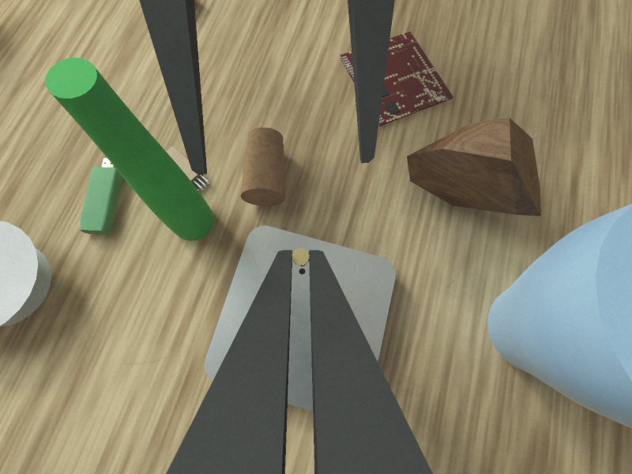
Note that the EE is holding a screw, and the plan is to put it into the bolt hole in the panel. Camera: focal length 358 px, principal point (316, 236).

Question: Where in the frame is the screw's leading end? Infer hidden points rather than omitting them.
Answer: (302, 263)

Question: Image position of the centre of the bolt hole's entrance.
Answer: (302, 271)

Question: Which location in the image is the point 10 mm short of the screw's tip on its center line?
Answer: (301, 259)

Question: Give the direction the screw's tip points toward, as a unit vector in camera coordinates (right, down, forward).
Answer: [0.02, 0.25, 0.97]

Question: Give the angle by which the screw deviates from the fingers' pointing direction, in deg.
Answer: 46 deg

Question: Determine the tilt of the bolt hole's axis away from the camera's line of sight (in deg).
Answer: 12 deg

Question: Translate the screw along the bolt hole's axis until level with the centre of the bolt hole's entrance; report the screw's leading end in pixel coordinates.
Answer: (302, 274)

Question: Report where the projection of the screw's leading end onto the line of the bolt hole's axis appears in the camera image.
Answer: (302, 259)

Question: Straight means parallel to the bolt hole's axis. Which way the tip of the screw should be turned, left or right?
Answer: It should be turned to the left.

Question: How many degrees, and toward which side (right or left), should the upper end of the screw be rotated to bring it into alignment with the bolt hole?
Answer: 3° to the right

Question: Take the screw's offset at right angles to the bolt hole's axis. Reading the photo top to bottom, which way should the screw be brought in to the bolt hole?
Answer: Toward the top

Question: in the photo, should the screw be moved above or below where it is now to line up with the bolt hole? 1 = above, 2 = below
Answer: 1

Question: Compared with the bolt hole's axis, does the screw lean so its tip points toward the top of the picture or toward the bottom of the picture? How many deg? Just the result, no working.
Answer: up, 3 deg

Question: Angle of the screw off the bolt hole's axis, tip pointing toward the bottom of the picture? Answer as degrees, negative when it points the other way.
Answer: -3
